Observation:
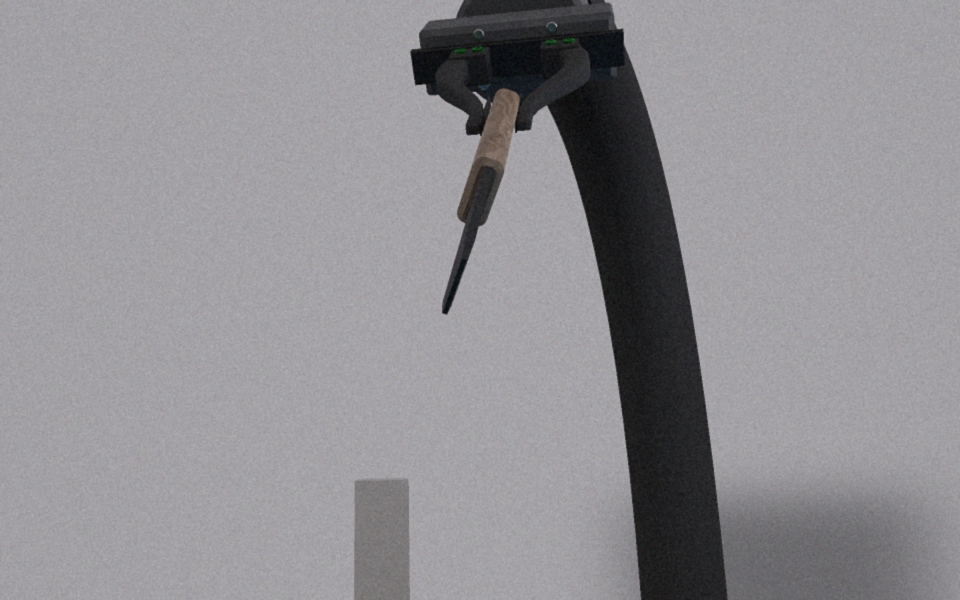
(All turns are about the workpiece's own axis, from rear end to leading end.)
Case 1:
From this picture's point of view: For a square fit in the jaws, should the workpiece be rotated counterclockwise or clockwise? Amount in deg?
counterclockwise, 25°

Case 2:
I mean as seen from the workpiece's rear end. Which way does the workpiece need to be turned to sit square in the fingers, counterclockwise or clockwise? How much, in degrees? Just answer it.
clockwise, 25°

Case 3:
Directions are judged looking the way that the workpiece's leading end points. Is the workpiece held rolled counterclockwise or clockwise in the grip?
counterclockwise

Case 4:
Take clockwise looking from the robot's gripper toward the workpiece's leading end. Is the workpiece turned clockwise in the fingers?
no
